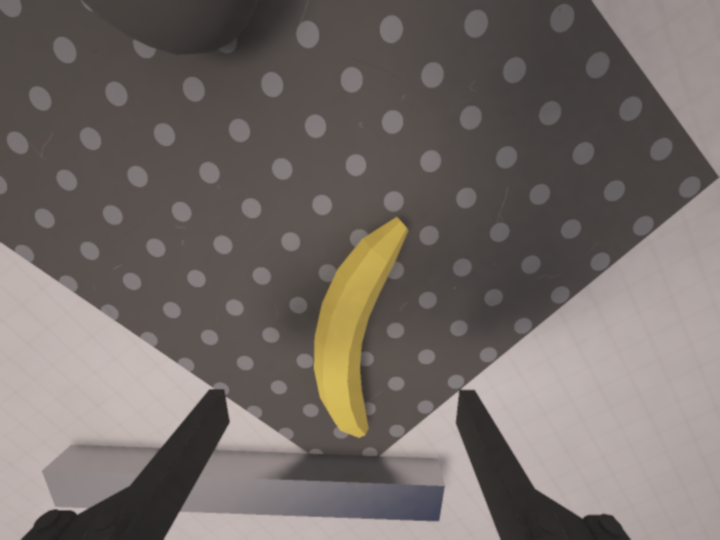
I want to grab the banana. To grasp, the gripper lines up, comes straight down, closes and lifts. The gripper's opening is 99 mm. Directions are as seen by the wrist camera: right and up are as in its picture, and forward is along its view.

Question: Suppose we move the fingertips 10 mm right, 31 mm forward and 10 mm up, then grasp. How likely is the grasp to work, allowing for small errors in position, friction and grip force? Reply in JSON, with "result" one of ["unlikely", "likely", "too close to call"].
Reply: {"result": "too close to call"}

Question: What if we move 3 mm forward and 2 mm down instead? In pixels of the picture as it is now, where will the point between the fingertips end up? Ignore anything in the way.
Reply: (341, 408)

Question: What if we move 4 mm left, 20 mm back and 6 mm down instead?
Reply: (327, 449)

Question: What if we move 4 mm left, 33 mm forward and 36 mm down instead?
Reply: (338, 444)
